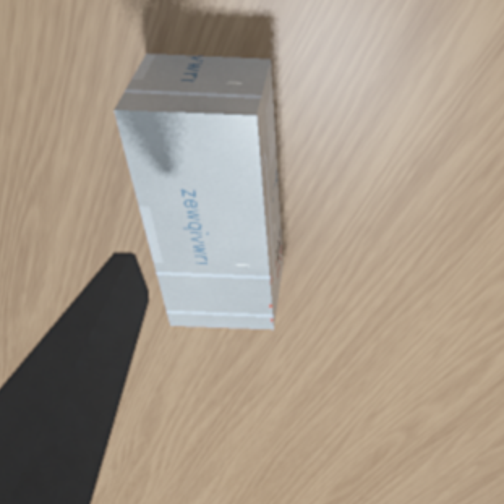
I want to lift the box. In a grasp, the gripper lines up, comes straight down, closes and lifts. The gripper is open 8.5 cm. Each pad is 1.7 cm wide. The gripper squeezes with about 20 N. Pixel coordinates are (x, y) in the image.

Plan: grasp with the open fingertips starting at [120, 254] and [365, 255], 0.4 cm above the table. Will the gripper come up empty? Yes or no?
No
